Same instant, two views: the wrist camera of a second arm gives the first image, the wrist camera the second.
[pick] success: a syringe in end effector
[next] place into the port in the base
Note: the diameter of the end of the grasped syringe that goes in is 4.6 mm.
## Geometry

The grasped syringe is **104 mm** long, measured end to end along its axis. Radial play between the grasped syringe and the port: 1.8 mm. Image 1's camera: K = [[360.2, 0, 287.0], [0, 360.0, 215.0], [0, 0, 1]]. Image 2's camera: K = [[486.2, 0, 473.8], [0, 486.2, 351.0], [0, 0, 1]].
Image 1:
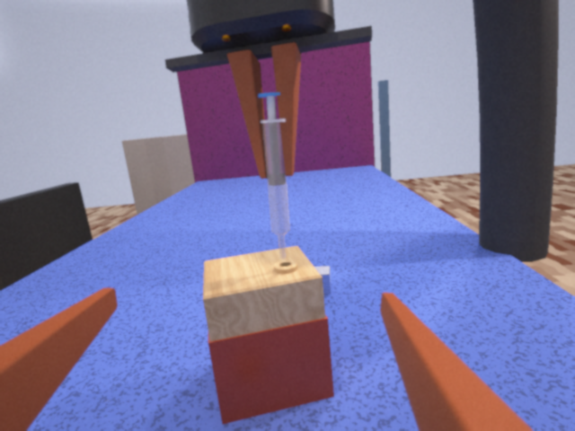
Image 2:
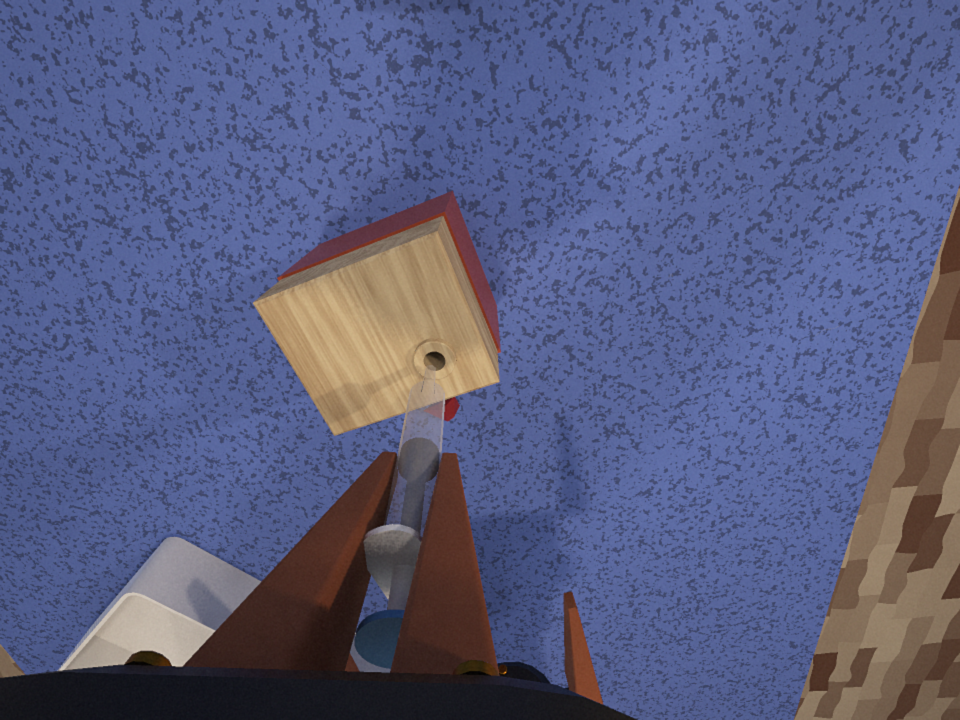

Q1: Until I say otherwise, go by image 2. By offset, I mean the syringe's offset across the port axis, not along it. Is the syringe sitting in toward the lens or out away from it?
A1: out
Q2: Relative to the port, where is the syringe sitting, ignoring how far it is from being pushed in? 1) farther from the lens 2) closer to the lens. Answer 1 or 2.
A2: 1
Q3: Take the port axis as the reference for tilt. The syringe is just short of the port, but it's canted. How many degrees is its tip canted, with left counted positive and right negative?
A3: +2°
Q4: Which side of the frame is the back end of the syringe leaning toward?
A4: Right
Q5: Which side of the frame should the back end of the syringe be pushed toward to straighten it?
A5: Left
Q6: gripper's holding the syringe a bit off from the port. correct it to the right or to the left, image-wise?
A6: to the right
